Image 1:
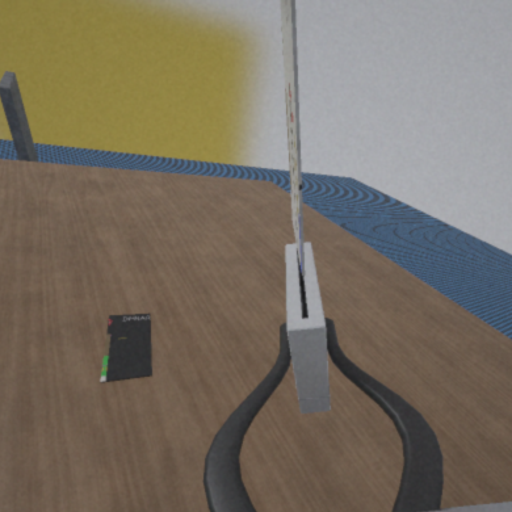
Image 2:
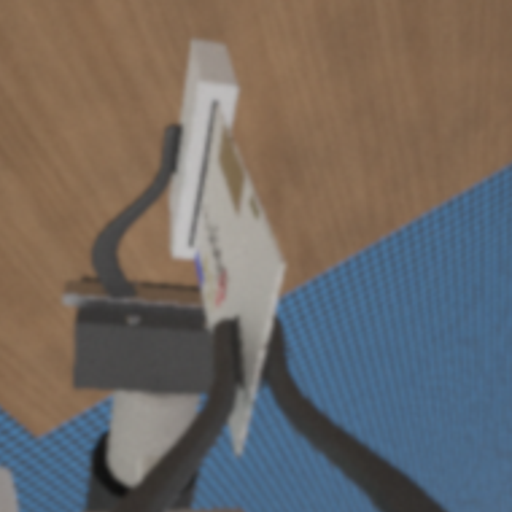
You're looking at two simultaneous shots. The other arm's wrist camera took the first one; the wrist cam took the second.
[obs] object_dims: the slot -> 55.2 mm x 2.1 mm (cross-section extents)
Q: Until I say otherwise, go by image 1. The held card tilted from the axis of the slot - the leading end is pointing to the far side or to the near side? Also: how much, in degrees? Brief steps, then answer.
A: If it were straight, the held card would be seen about 66° from end-on
It's seen about 68° from end-on
Its rear end leans 68 - 66 = 2° to the far side, so its leading end points to the near side
Final answer: Near side, 2°

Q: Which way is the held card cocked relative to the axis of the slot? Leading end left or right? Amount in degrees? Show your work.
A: Leading end at (297, 244)
50 mm back along its center line: (289, 80)
If it were straight, that would be at (279, 80)
The difference has a component of 10.1 px right
At about 3.46 px/mm, that's 10.1 / 3.46 = 2.9 mm
Its rear end leans asin(2.9 / 50) = 3° that way, so its leading end points left
Final answer: Left, 3°

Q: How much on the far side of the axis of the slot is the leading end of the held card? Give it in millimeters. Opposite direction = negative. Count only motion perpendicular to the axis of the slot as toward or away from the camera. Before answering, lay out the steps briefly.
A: Image 1: leading end at (297, 244), slot at (301, 276)
Image 2: leading end at (206, 187), slot at (202, 179)
Let g be the gap along the axis, d the offset away from image 1's camera, and s the offset to the right in image 1
s ≈ -0.1 mm
In image 1 it looks 12.5 mm out along the axis: 0.87 g + 0.5 d = 12.5
In image 2 it looks 2.6 mm out along the axis: 0.46 g - 0.86 d + 0.23 s = 2.6
Solving: g = 12.3 mm, d = 3.5 mm
Final answer: 3.5

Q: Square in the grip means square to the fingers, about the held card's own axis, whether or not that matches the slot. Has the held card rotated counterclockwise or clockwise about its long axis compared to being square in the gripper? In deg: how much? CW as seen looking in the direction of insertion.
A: Clockwise, 14°

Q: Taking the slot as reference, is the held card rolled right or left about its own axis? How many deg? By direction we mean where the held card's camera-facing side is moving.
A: Right, 2°
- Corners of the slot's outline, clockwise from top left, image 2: (212, 101), (219, 102), (193, 247), (187, 246)
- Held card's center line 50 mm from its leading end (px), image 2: (230, 275)
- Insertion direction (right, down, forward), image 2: [-0.11, -0.62, 0.78]
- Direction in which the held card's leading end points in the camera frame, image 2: [-0.17, -0.59, 0.79]
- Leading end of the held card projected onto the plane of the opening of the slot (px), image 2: (203, 170)
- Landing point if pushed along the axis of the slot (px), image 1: (300, 271)

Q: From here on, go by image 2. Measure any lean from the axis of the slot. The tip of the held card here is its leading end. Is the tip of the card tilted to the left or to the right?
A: The tip is tilted to the left.

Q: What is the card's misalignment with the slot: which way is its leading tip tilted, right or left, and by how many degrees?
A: Left, 4 degrees
